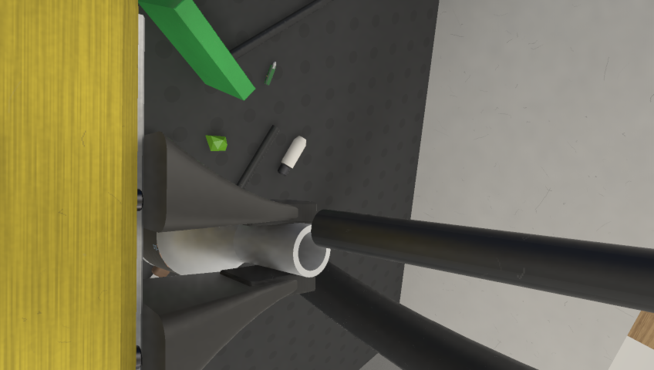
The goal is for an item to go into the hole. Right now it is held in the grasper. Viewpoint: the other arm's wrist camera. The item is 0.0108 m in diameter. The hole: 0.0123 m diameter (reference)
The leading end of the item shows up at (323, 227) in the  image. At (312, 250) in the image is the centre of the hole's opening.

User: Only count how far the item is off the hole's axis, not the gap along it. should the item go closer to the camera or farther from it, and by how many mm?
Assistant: farther from the camera, 7 mm
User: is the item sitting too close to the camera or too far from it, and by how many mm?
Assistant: too close to the camera, 7 mm
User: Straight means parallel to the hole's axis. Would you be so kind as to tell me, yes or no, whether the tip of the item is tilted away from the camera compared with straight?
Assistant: No
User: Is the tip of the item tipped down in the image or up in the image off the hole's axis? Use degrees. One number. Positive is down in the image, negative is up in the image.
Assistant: -1.5
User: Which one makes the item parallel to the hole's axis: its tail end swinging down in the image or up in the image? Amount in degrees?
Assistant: 1.5° up
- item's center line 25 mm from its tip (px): (401, 240)
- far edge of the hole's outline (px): (325, 252)
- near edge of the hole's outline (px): (298, 249)
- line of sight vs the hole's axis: 45.7°
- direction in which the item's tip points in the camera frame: [-0.78, -0.06, 0.62]
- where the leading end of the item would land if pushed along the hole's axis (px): (301, 225)
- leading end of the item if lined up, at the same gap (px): (334, 254)
